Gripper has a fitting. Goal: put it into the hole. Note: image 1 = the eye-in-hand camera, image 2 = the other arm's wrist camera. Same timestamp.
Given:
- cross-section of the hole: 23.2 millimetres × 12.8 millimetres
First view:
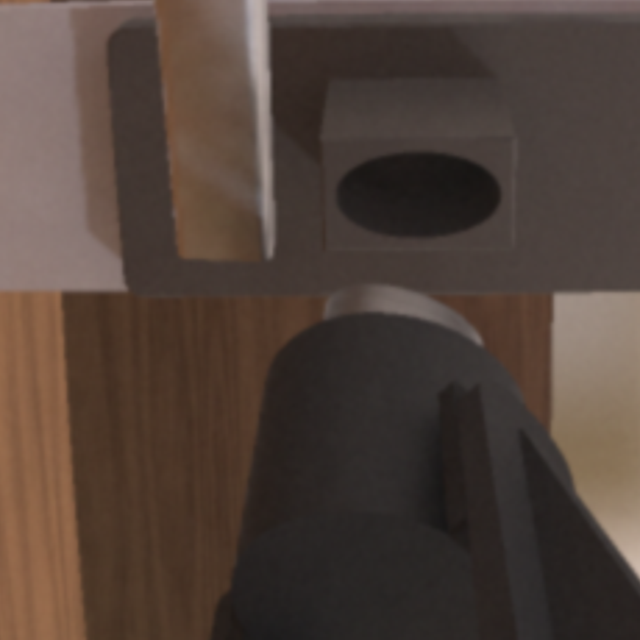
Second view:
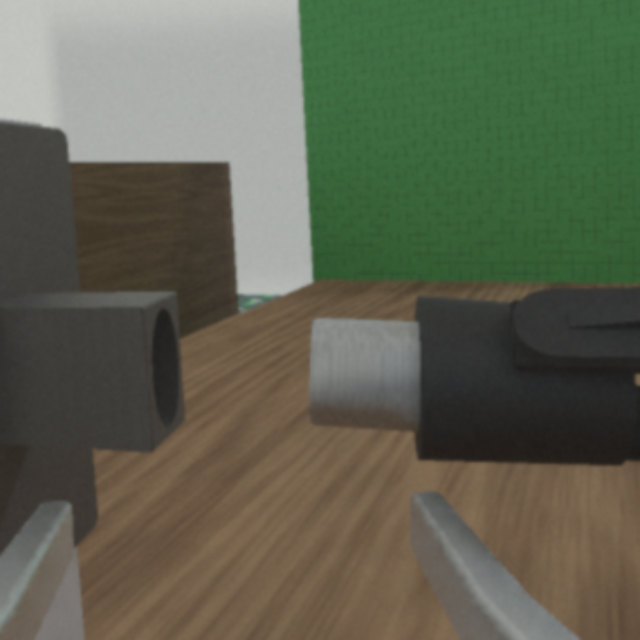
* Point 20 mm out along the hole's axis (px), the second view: (266, 370)
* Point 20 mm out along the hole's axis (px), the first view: (421, 246)
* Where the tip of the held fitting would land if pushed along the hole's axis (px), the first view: (403, 247)

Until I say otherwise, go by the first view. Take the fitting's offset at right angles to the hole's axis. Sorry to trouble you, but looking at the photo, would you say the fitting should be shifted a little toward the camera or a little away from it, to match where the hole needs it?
toward
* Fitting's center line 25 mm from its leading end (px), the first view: (393, 439)

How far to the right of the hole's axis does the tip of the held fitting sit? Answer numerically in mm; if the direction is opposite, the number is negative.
-2

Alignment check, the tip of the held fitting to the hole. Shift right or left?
Right

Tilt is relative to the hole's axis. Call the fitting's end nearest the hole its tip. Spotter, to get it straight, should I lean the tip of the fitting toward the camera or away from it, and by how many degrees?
Away from the camera, 6°

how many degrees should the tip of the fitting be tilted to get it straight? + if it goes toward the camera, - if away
-6°
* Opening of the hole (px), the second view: (166, 368)
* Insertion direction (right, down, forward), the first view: [0.00, -0.34, 0.94]
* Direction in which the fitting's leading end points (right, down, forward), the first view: [0.06, -0.44, 0.90]

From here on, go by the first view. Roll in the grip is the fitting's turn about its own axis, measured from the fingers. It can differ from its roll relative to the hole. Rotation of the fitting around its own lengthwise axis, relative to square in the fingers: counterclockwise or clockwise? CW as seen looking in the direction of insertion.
Counterclockwise
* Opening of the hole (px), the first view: (418, 195)
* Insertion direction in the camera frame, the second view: [-0.96, 0.03, 0.29]
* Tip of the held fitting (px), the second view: (311, 370)
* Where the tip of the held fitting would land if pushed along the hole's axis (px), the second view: (181, 367)
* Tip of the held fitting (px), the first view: (405, 324)
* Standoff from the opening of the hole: 27 mm

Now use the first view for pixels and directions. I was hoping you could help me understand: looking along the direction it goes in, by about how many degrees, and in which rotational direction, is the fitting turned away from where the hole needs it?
21° clockwise

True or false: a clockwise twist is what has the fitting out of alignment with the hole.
True
